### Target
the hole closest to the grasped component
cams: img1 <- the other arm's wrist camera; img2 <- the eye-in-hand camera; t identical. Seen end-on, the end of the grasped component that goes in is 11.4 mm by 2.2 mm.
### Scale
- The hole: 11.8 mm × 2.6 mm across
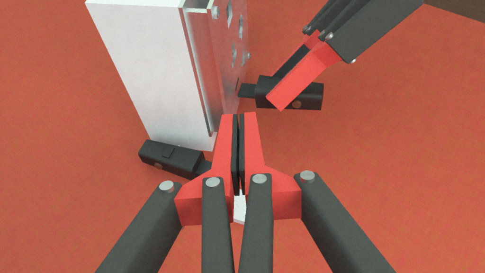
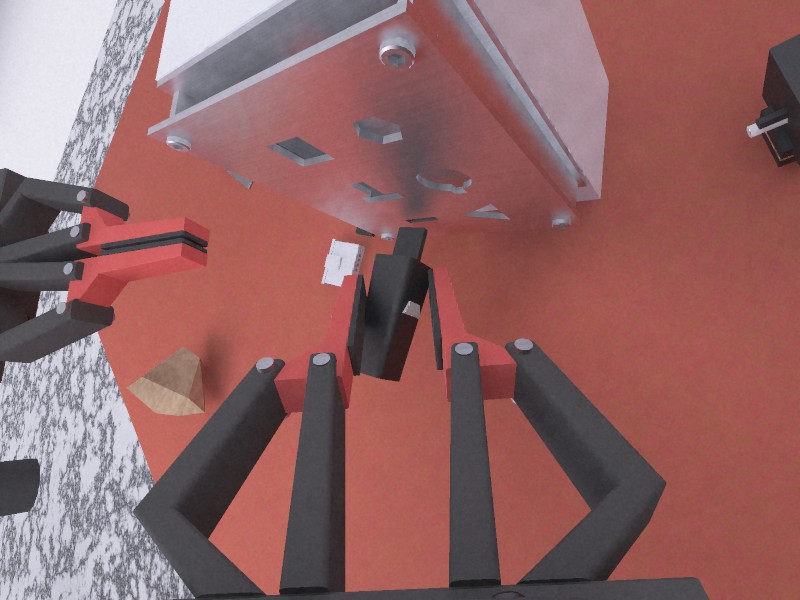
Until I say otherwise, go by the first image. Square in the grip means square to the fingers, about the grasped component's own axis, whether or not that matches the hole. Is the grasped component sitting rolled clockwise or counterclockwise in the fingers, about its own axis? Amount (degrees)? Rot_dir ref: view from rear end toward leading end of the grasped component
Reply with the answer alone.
counterclockwise, 31°

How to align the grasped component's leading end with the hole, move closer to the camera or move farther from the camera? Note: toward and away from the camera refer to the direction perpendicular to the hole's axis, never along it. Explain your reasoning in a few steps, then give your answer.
The first image: leading end at (239, 89), hole at (236, 84)
The second image: leading end at (413, 228), hole at (421, 220)
Let g be the gap along the axis, d the offset away from the first image's camera, and s the offset downward in the first image
s ≈ 3.5 mm
In the first image it looks 2.1 mm out along the axis: 0.98 g + 0.18 d = 2.1
In the second image it looks -2.6 mm across the axis (right is positive): 0.98 d - 0.19 s = -2.6
Solving: g = 2.5 mm, d = -2.0 mm
Answer: farther

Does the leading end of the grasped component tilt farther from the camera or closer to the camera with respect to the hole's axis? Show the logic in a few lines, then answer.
If it were straight, the grasped component would be seen about 80° from end-on
It's seen about 73° from end-on
Its rear end leans 80 - 73 = 7° closer to the camera, so its leading end points farther from the camera
Answer: farther

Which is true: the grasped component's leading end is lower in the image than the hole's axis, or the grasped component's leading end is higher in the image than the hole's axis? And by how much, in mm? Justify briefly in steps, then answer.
Leading end at (239, 89), hole at (236, 84)
Gap along the axis ≈ 2.5 mm
Pushed straight in, it lands at (236, 89)
Its miss has a component of 5.2 px down in the image
Scale that way ≈ 1.5 px/mm
Offset = 5.2 / 1.5 = 3.5 mm
Answer: lower, 3.5 mm

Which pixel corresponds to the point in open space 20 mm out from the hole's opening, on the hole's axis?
(266, 86)

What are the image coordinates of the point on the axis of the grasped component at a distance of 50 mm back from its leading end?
(315, 96)

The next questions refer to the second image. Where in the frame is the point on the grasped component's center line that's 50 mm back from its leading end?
(379, 363)

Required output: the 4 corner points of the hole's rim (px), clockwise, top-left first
(406, 220), (433, 217), (437, 219), (410, 222)

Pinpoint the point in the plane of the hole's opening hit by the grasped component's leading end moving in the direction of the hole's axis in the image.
(414, 221)

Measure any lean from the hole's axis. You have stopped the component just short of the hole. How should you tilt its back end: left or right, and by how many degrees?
Right, 7°

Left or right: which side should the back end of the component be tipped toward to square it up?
Right
